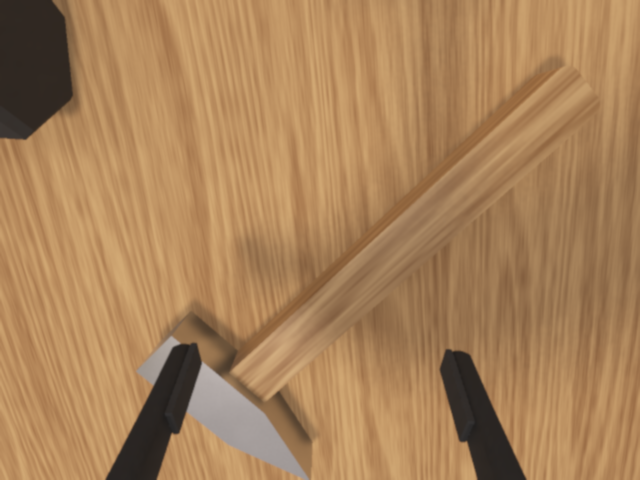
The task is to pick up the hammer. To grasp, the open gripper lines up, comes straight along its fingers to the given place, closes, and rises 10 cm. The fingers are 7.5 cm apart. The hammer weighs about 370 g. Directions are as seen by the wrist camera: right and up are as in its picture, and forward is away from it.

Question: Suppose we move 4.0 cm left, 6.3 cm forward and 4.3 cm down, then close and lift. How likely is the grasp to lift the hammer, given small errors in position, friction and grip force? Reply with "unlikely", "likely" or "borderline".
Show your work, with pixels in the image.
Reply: Open fingertips: (158, 403) and (316, 407)
Their height above the table: 1.1 cm
Way in: clear.
The fingers overlap it by 1.6 cm from their tips.
Width at the pads: 3.8 cm
Once gripped, the pads press on it about 10° from head-on.
Weight: about 370 g
Center of mass: (244, 375)
The pads can hold that.
Answer: likely

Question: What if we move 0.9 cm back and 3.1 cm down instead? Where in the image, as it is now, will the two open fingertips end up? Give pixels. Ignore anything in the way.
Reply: (190, 469) and (452, 476)

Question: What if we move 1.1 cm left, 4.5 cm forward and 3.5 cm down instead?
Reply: (207, 401) and (381, 406)

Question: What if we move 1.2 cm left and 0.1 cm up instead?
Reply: (162, 348) and (404, 354)
